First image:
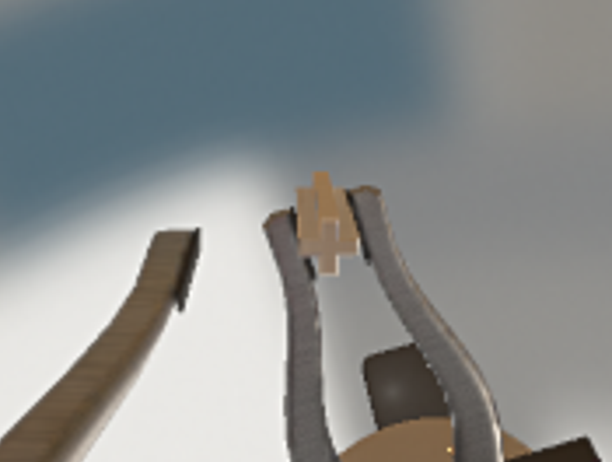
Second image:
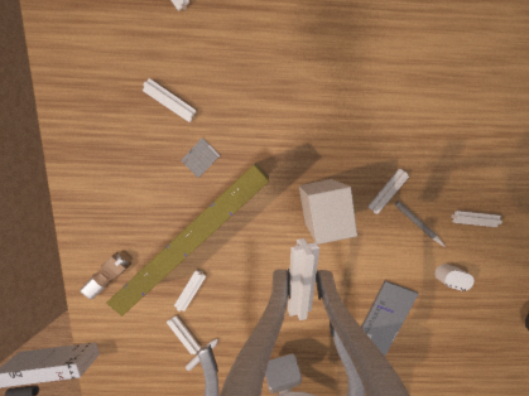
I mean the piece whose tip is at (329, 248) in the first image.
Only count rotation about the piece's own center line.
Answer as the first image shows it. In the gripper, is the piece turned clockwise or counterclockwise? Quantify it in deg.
Clockwise, 18°
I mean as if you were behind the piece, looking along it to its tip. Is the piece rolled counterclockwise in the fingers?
Yes
